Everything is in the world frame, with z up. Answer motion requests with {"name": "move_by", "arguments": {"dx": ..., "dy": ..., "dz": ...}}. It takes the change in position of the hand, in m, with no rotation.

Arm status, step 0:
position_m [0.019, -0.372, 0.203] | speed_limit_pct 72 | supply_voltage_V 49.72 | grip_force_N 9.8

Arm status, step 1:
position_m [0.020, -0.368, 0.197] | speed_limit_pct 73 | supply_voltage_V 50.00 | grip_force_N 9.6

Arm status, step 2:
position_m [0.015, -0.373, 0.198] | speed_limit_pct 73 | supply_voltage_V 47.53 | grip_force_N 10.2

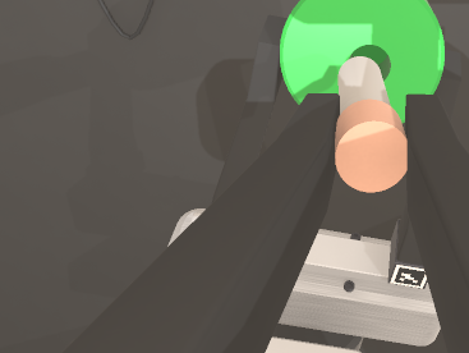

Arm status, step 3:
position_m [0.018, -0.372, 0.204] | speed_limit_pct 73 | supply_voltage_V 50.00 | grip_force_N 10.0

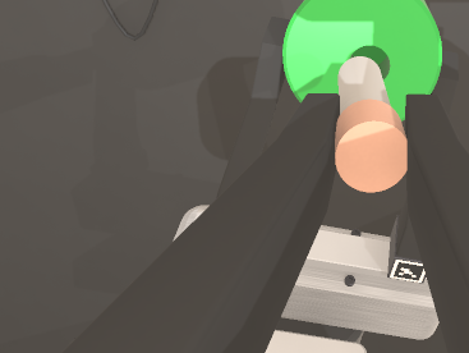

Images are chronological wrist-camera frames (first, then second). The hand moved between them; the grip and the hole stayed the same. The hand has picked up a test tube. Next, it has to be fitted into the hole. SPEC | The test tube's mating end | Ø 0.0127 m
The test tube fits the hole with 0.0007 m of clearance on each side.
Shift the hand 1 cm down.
{"name": "move_by", "arguments": {"dx": 0.000, "dy": 0.000, "dz": -0.010}}

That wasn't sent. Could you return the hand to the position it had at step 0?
{"name": "move_by", "arguments": {"dx": 0.001, "dy": 0.000, "dz": -0.001}}
